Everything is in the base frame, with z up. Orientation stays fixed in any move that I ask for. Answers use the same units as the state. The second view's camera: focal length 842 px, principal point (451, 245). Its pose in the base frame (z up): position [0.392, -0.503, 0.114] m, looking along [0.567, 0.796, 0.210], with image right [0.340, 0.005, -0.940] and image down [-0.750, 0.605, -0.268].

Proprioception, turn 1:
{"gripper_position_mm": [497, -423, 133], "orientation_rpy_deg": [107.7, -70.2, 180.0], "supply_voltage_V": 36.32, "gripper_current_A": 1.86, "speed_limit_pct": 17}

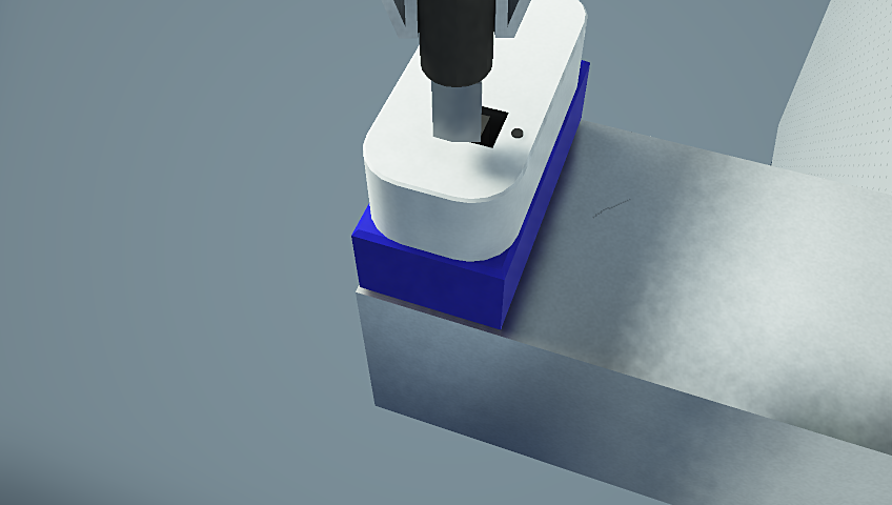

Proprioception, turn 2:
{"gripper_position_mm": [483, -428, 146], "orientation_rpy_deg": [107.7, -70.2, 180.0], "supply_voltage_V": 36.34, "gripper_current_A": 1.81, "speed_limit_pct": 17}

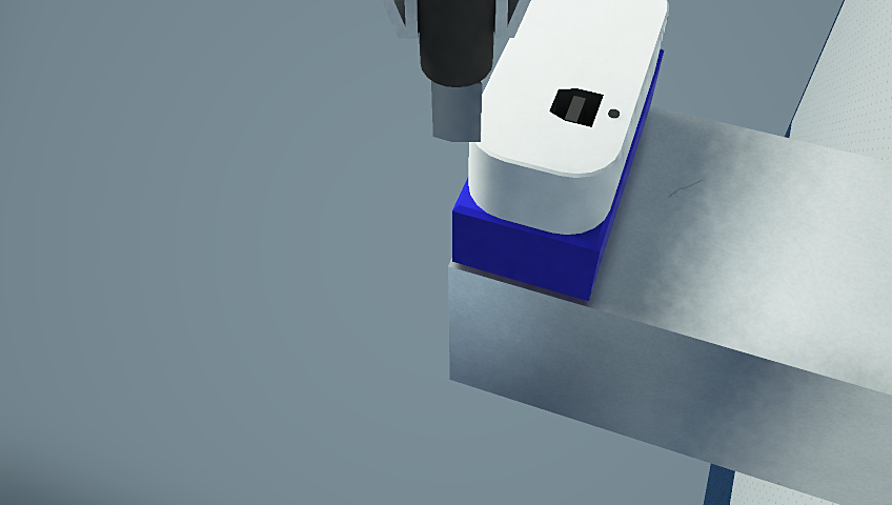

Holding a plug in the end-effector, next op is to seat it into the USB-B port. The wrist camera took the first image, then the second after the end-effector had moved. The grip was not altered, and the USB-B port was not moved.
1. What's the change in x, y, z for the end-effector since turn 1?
[-14, -5, 13]
